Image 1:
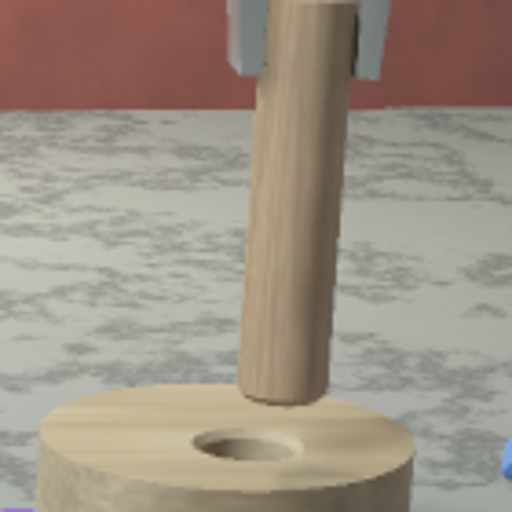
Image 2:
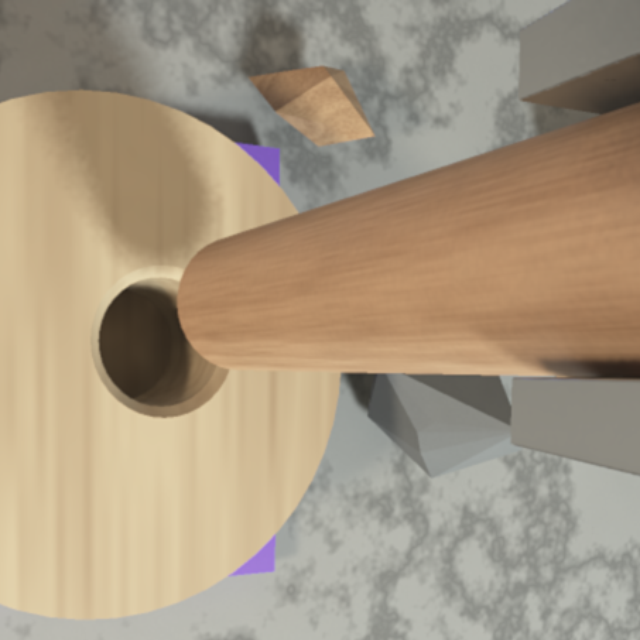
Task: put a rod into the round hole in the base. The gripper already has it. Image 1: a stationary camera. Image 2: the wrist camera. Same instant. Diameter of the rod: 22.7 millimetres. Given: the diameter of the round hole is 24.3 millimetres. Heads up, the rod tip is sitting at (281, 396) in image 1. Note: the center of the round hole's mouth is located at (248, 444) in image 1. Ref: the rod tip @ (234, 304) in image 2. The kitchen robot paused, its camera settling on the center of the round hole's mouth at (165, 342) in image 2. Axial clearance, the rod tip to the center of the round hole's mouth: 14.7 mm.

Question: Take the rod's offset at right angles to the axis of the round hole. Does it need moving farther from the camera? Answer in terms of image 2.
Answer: No.

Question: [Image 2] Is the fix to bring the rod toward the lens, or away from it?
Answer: Toward the lens, 8.2 mm.
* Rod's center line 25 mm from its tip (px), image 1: (288, 299)
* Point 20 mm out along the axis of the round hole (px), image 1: (253, 367)
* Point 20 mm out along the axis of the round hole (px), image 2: (206, 339)
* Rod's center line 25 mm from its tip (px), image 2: (304, 294)
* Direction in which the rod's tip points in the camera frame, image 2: [-0.42, -0.06, 0.90]
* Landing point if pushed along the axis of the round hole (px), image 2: (202, 309)
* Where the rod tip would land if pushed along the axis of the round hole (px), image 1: (277, 453)

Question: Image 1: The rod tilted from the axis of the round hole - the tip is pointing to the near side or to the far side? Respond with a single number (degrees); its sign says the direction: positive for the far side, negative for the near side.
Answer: 0
